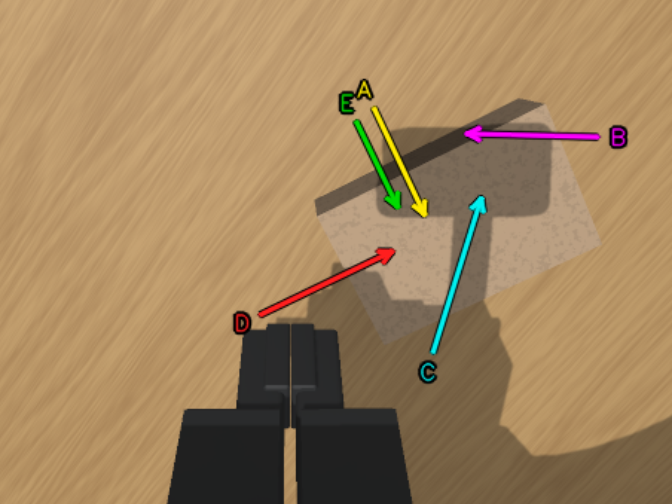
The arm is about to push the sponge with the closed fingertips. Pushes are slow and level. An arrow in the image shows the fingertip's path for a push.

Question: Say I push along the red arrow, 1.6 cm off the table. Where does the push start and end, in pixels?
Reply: From (260, 314) to (391, 251)

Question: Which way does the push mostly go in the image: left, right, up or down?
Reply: right

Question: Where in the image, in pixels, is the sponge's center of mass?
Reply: (451, 221)

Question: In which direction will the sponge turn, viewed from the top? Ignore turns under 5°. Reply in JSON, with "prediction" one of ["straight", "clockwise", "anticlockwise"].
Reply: {"prediction": "straight"}
